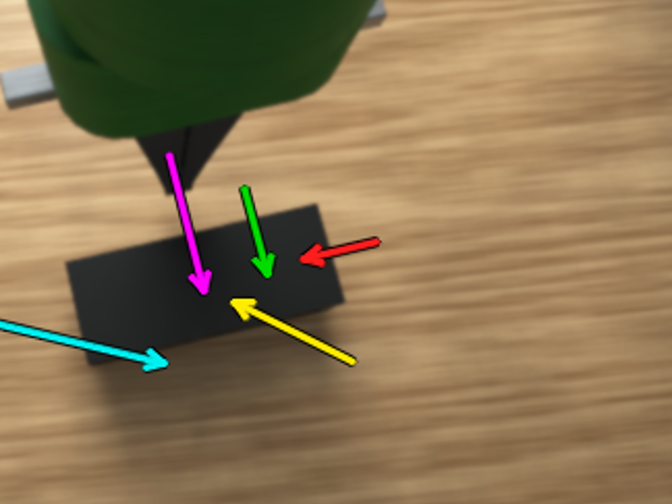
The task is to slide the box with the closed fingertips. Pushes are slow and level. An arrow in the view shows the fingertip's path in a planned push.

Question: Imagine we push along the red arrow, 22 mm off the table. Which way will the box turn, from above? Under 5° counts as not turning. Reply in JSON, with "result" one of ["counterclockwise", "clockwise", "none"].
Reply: {"result": "none"}

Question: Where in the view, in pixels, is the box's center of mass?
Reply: (201, 287)

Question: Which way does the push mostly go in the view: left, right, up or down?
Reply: left

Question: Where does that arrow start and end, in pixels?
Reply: From (376, 241) to (304, 258)
